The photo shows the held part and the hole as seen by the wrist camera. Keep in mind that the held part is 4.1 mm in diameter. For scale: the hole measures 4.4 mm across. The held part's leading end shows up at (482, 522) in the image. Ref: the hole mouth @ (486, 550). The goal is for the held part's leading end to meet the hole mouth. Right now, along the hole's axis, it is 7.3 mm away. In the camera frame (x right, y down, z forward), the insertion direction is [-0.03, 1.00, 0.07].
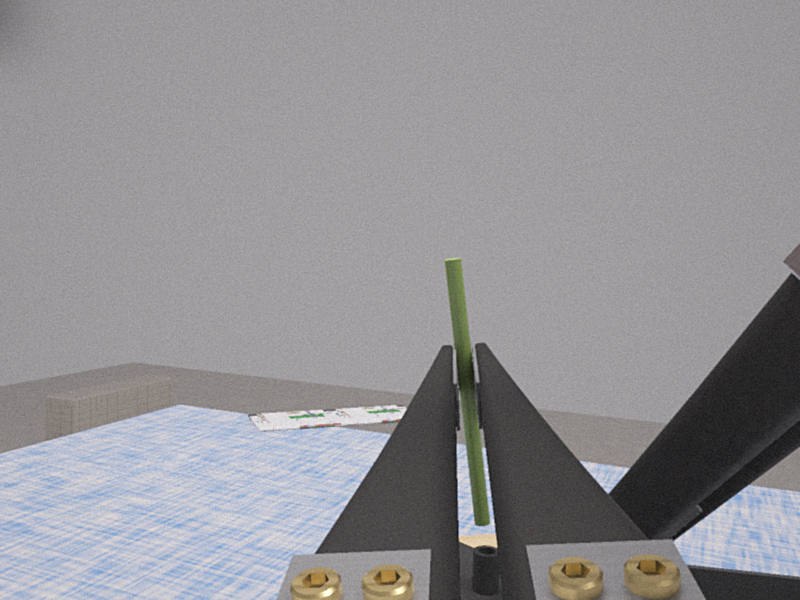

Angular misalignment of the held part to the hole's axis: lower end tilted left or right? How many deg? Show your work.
Lower end at (482, 522)
50 mm back along its center line: (460, 331)
If it were straight, that would be at (489, 328)
The difference has a component of 28.0 px left
At about 4.06 px/mm, that's 28.0 / 4.06 = 6.9 mm
Its rear end leans asin(6.9 / 50) = 8° that way, so its lower end points right
Answer: Right, 8°
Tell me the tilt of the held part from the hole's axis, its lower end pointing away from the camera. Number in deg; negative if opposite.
5
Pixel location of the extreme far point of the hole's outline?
(487, 547)
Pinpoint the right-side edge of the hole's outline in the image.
(495, 551)
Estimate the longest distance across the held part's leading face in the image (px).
16 px
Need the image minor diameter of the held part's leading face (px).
7 px
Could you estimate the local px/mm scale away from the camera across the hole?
1.6
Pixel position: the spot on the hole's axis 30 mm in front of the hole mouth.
(491, 435)
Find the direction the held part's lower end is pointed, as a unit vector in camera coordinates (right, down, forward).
[0.12, 0.98, 0.14]
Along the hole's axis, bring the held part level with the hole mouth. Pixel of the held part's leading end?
(481, 550)
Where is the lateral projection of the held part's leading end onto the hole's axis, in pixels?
(487, 523)
